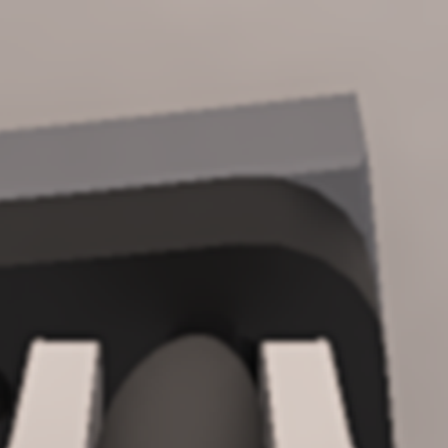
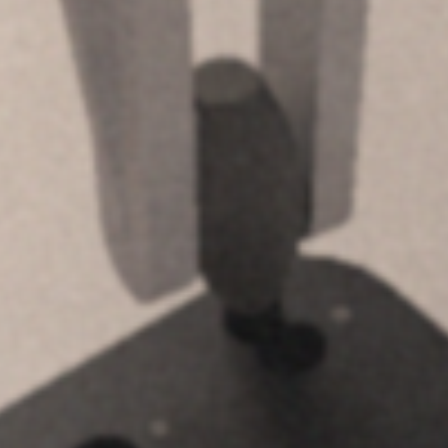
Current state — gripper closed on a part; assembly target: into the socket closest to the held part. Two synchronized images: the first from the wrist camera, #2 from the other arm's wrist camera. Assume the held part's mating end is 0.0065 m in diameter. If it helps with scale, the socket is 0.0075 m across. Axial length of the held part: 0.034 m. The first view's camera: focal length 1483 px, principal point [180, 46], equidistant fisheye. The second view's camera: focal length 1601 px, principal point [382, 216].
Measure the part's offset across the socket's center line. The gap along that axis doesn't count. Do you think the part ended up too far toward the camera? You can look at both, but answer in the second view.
No
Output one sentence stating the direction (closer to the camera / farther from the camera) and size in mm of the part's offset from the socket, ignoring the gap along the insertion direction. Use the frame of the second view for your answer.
The part is 2.4 mm farther from the camera.
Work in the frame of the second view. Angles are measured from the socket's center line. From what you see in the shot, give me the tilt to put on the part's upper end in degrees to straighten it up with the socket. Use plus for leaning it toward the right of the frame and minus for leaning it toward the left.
3°
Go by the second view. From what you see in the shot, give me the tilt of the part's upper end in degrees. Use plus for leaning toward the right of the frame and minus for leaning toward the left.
-3°
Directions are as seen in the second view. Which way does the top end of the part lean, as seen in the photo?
Left
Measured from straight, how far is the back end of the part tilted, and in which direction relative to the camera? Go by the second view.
2°, toward the camera
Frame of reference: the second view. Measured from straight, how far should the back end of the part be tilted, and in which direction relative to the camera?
2°, away from the camera
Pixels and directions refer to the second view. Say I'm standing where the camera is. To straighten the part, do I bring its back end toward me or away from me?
Away
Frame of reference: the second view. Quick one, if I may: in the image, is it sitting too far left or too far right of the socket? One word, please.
left
